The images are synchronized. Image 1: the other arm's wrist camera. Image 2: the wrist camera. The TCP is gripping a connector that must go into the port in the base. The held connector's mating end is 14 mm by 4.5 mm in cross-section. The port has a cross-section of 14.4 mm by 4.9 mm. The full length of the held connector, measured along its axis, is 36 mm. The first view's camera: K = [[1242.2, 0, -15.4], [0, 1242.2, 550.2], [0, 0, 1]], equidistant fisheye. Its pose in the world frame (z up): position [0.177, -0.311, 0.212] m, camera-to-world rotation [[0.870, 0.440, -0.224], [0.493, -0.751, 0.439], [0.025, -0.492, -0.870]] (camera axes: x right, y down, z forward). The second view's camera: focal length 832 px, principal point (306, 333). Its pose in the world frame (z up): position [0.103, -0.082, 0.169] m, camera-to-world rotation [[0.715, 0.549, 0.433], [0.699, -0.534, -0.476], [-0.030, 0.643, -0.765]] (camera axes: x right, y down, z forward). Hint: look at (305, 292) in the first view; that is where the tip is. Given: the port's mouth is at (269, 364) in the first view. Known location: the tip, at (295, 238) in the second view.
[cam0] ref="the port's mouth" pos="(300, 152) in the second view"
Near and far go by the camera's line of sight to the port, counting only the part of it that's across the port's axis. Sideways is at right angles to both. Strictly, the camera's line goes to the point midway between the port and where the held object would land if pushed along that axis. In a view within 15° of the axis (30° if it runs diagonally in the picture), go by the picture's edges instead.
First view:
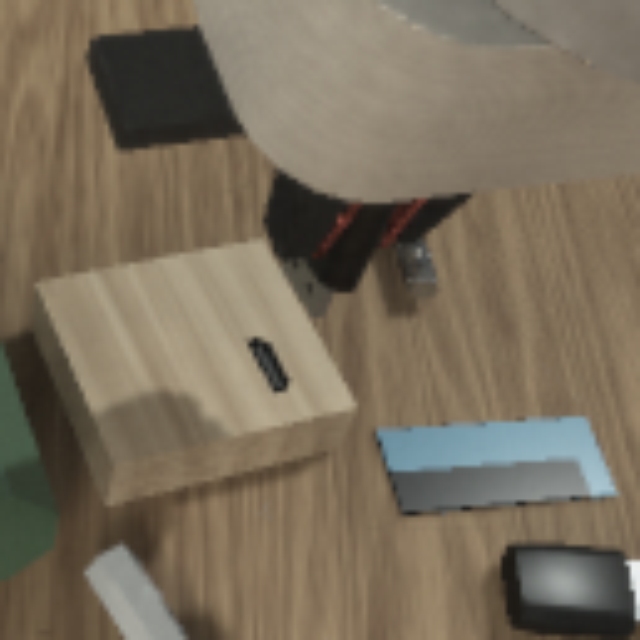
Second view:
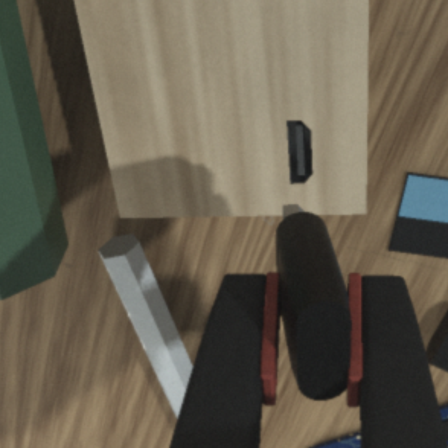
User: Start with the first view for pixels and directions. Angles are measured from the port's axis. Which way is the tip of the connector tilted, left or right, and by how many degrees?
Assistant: Left, 4 degrees

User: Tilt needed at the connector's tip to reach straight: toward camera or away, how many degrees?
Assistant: Away, 9°

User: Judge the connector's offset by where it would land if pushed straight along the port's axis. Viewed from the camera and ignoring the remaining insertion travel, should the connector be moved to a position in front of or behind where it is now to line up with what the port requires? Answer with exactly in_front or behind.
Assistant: behind

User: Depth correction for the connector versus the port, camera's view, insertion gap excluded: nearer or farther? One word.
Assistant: farther

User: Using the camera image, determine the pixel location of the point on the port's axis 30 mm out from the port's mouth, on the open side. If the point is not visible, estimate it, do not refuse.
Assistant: (302, 266)

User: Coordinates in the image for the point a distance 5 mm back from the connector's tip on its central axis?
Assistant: (314, 273)

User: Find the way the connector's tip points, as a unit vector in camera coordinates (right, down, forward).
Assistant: [-0.16, 0.59, 0.79]

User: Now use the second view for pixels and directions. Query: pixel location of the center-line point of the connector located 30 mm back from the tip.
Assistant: (318, 330)

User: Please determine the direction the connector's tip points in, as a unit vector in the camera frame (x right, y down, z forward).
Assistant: [-0.13, -0.57, 0.81]

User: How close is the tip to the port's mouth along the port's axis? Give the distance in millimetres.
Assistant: 26.3 mm

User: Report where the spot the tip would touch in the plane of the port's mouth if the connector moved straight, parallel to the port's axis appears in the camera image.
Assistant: (300, 167)

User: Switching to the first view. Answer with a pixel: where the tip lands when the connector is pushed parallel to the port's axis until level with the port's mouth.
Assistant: (276, 377)

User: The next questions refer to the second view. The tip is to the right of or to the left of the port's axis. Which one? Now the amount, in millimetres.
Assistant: Right, 0.3 mm
